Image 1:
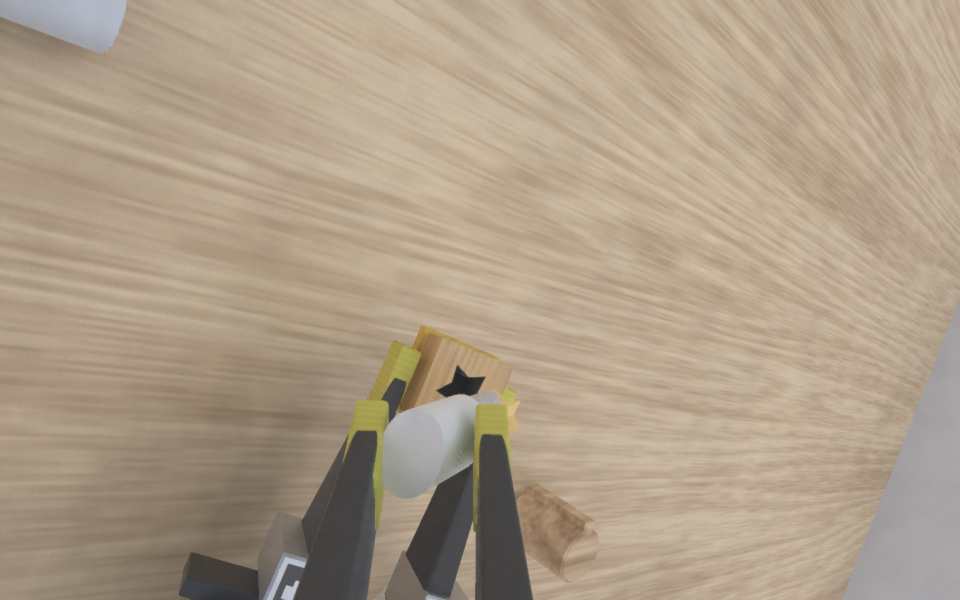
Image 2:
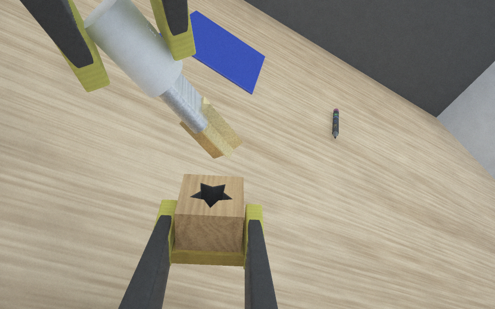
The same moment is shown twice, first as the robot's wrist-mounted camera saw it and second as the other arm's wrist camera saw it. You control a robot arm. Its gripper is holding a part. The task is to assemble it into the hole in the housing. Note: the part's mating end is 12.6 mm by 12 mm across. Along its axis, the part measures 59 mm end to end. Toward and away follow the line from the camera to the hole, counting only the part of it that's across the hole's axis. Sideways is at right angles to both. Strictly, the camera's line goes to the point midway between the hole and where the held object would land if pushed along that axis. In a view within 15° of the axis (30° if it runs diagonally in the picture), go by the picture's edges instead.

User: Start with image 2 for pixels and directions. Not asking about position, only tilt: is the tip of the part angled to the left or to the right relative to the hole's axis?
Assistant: right

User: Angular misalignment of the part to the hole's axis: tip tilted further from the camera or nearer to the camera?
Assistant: further

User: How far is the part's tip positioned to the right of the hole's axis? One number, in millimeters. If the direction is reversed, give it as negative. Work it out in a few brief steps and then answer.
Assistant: Tip at (228, 147), hole at (211, 193)
Gap along the axis ≈ 21.5 mm
Pushed straight in, it lands at (225, 195)
Its miss has a component of 13.6 px to the right
Scale that way ≈ 2.58 px/mm
Offset = 13.6 / 2.58 = 5.3 mm
So: 5.3

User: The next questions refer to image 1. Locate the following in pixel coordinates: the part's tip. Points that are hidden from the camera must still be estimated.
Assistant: (502, 412)

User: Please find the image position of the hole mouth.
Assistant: (462, 391)

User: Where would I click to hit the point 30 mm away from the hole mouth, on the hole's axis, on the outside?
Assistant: (497, 410)

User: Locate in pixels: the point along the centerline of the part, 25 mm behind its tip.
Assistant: (470, 426)

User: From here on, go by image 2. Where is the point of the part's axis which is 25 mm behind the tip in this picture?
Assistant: (184, 99)

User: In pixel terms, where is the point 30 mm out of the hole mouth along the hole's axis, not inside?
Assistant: (214, 124)

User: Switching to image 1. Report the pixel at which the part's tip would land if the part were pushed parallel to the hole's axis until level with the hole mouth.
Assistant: (477, 399)
